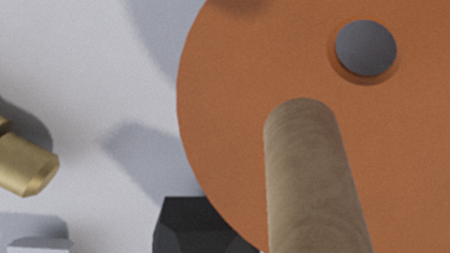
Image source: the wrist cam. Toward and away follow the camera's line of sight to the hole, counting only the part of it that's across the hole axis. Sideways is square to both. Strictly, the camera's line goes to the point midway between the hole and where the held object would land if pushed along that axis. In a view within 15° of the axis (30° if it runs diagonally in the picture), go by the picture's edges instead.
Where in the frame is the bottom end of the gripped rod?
[301, 130]

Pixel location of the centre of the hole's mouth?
[364, 51]

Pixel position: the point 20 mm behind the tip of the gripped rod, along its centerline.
[311, 188]

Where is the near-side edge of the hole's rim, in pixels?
[377, 24]

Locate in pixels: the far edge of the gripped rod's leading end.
[288, 160]

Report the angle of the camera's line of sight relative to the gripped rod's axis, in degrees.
25

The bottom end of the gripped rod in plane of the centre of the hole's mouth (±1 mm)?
No

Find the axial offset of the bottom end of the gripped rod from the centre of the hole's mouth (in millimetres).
22.0

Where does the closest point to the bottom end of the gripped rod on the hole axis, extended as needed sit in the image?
[346, 92]

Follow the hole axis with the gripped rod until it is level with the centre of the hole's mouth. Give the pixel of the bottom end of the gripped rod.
[326, 83]

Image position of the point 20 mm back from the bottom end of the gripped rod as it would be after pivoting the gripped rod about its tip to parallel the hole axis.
[269, 190]

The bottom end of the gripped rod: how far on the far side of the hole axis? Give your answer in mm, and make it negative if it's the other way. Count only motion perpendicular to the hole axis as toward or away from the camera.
9.7

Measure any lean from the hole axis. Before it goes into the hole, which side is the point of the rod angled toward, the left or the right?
It's angled toward the left.

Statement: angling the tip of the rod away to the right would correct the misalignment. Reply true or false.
true

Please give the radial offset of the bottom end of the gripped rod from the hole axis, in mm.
10.4
